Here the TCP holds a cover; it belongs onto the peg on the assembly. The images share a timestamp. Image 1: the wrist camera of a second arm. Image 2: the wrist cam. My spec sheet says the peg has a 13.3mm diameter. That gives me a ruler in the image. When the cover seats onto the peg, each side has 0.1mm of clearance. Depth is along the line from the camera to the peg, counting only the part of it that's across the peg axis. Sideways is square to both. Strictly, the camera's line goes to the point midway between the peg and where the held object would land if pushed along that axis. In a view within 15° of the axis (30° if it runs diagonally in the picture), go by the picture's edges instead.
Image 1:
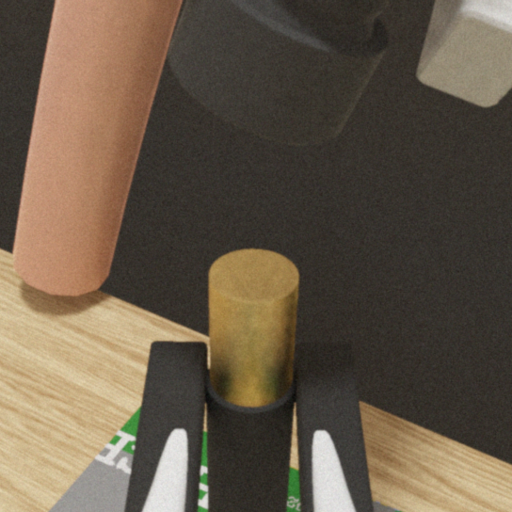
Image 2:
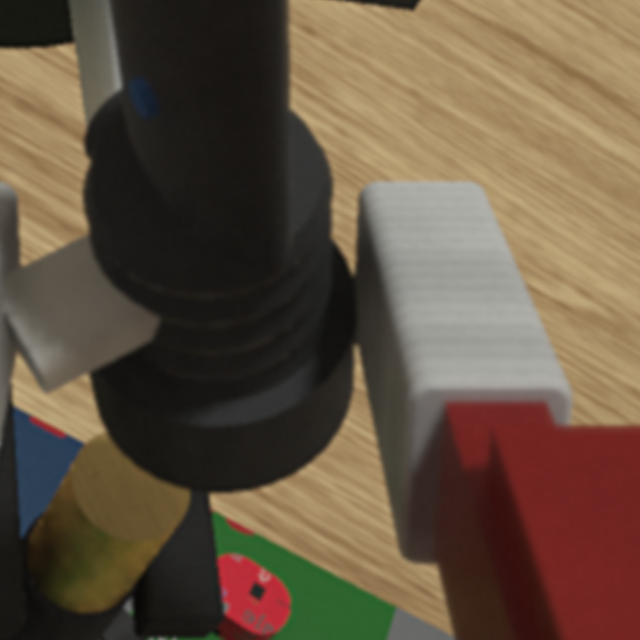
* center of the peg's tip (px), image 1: (253, 275)
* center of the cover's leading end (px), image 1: (257, 87)
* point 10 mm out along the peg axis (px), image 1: (255, 218)
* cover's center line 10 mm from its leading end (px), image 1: (288, 18)
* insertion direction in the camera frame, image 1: [-0.02, 0.79, 0.61]
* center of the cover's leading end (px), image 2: (223, 376)
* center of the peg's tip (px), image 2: (131, 483)
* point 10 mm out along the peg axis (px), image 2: (158, 442)
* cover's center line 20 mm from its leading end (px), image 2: (213, 255)
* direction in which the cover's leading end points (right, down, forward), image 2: [0.06, 0.58, 0.81]
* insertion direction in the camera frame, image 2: [-0.31, 0.55, 0.78]
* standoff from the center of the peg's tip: 29 mm
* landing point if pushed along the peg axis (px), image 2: (136, 504)
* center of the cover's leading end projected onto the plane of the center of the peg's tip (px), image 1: (252, 265)

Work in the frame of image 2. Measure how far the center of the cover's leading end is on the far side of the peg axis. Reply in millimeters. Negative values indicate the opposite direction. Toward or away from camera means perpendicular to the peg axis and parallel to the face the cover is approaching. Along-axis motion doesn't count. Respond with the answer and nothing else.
-2

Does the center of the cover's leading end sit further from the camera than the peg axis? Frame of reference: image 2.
no

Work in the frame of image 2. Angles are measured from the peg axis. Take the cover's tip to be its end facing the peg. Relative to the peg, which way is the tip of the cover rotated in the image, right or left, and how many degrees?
Right, 19 degrees

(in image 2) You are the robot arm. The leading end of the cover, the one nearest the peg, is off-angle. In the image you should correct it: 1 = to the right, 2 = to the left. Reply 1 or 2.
2
